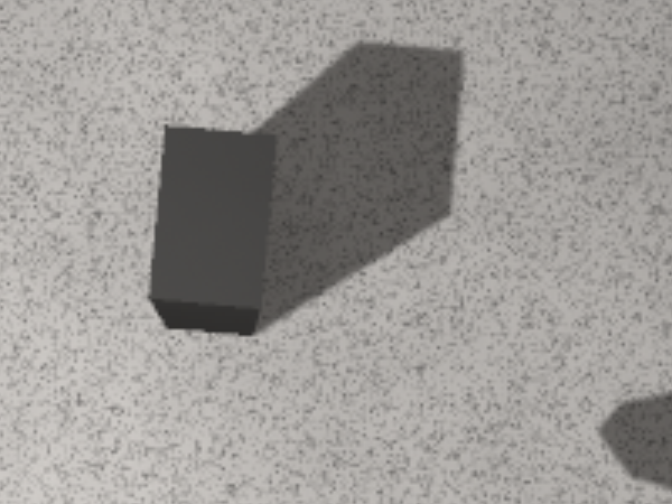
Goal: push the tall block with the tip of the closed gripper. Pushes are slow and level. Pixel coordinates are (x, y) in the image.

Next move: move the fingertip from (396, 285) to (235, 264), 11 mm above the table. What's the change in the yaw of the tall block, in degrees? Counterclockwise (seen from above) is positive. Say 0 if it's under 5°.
0
